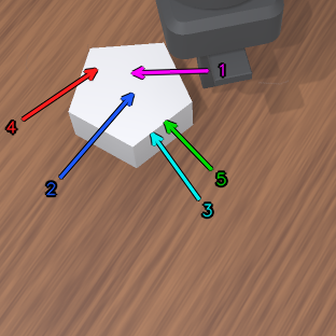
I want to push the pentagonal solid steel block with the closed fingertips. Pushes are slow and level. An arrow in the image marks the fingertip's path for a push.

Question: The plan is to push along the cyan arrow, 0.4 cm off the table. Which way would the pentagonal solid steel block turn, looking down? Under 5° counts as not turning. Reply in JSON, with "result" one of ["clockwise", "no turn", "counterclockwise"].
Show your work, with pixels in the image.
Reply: The push goes from (198, 198) to (152, 134).
In the image, it goes mostly up.
The center of mass is at (131, 101). Projected to the push's height, it's at (132, 109).
The push's line passes through the center of mass.
Pushing up, through the center of mass, slides it with almost no turn.
Answer: {"result": "no turn"}
